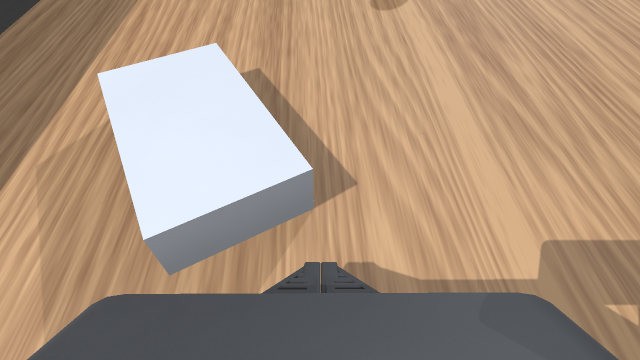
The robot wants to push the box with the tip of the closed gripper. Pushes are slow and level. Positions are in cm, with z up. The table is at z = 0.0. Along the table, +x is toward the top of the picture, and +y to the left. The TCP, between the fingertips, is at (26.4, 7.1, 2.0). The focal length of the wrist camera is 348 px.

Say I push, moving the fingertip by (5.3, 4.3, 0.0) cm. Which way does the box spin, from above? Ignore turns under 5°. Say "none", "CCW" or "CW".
none

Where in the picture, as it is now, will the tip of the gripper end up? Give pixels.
(241, 185)
